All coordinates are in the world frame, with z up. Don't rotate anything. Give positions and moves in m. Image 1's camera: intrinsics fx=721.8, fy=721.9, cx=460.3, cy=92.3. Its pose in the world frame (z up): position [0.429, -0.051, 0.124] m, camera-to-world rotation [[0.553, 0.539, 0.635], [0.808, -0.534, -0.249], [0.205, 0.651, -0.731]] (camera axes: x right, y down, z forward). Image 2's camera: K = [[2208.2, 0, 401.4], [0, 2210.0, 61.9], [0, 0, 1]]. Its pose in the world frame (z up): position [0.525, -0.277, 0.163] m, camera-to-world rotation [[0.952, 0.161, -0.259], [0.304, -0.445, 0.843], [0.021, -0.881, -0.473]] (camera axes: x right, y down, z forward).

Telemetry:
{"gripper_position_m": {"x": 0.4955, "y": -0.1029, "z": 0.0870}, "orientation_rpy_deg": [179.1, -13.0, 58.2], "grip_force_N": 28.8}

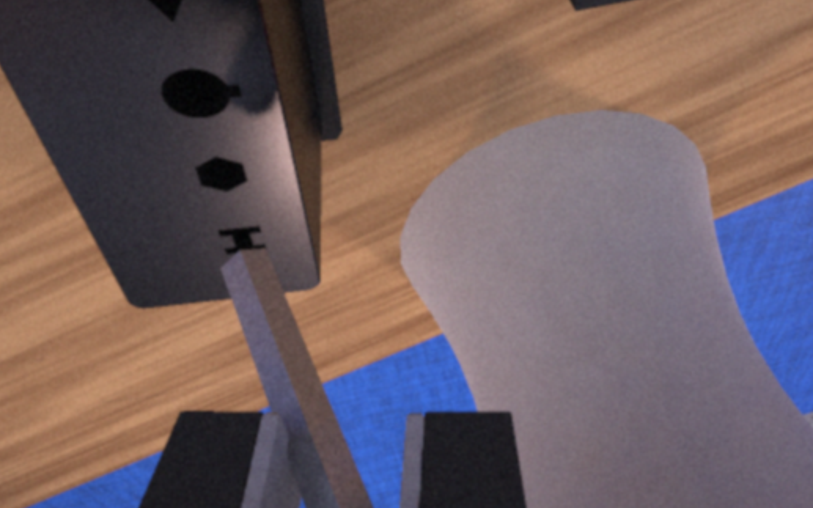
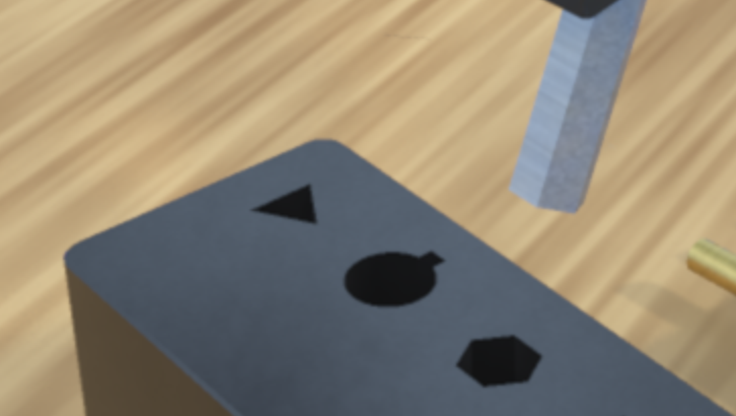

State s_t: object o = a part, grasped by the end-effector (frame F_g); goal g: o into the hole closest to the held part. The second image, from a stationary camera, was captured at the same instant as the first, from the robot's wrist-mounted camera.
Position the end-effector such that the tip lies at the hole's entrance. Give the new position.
{"x": 0.4925, "y": -0.1054, "z": 0.0701}

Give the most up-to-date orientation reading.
[179.1, -13.0, 58.2]
